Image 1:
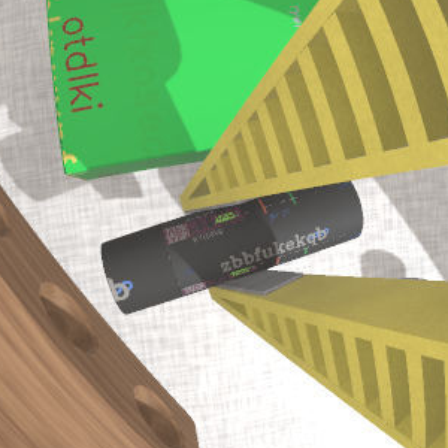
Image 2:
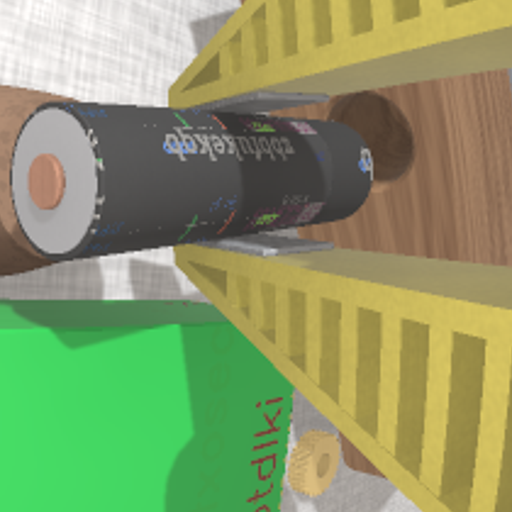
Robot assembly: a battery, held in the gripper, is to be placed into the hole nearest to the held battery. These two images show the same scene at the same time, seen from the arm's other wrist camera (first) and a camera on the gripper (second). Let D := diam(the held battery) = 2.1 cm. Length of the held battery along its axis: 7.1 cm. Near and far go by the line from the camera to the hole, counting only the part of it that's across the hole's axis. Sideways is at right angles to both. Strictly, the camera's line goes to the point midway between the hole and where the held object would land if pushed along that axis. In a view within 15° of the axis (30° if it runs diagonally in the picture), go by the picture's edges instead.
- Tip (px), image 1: (113, 278)
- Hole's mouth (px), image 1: (69, 317)
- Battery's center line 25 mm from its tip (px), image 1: (199, 251)
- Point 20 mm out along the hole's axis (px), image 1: (123, 274)
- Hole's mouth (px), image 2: (365, 141)
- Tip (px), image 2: (329, 171)
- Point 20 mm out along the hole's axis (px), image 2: (323, 172)
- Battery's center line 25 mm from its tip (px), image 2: (259, 173)
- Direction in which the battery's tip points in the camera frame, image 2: [0.70, -0.04, 0.71]
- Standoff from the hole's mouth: 17.0 mm
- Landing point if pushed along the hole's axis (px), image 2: (364, 145)
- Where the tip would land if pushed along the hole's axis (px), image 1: (68, 314)

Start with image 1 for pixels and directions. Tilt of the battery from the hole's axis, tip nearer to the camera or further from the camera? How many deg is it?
Nearer, 1°

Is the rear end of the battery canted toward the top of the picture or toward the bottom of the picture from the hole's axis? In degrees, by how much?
Down, 20°

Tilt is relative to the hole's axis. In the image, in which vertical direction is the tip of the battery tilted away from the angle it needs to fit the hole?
Up

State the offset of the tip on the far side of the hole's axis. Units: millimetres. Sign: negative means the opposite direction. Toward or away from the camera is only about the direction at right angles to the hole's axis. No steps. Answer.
0.4

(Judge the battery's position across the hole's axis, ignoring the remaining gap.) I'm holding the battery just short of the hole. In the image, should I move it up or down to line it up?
down

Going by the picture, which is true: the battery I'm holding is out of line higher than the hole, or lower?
higher
